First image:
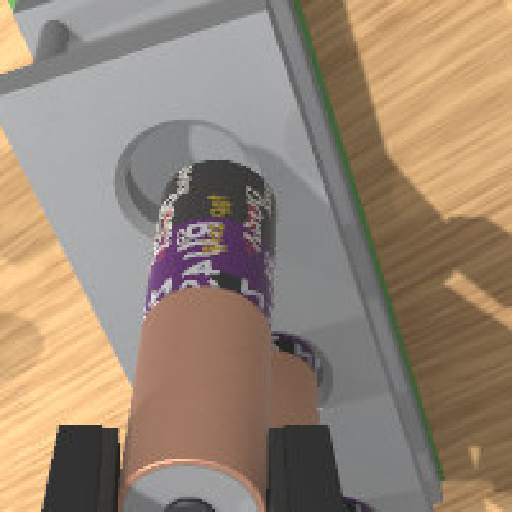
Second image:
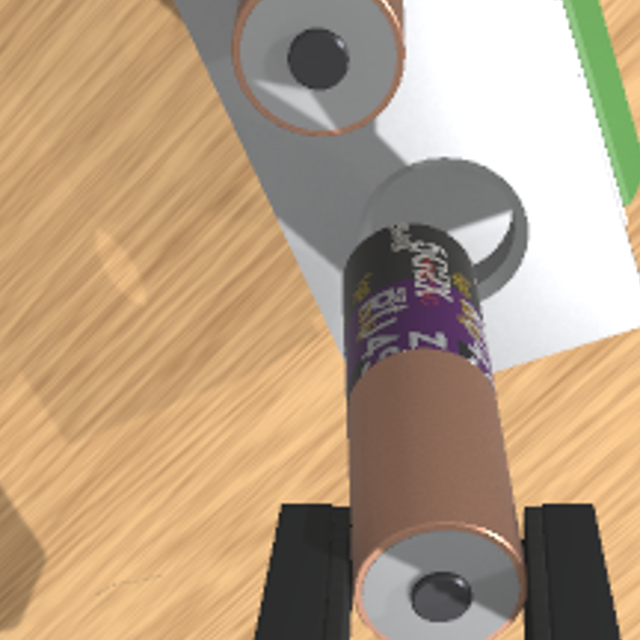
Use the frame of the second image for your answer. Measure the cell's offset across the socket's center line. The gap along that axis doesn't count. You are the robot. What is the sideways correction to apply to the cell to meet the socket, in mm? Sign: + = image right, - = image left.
+5.1 mm
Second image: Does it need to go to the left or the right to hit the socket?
right
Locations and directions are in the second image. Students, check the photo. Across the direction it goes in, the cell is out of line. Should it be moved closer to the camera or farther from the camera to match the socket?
Closer
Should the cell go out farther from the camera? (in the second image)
No
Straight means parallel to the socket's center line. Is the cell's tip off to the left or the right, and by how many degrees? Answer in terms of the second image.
The left, 2.1°
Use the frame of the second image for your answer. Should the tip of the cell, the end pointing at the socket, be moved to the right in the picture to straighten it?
Yes
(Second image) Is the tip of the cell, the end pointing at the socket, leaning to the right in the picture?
No
